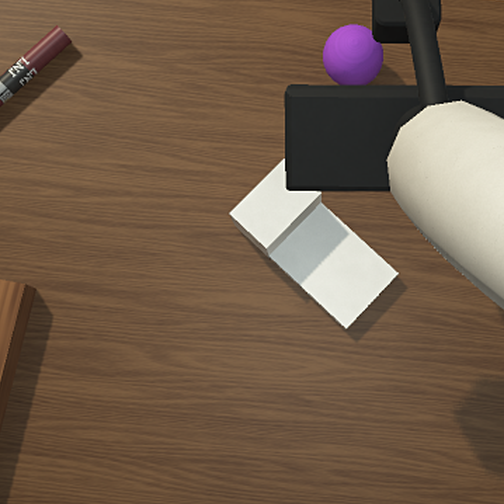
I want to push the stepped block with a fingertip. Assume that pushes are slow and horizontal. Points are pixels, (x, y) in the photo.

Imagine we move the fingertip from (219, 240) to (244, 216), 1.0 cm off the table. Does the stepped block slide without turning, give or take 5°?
No
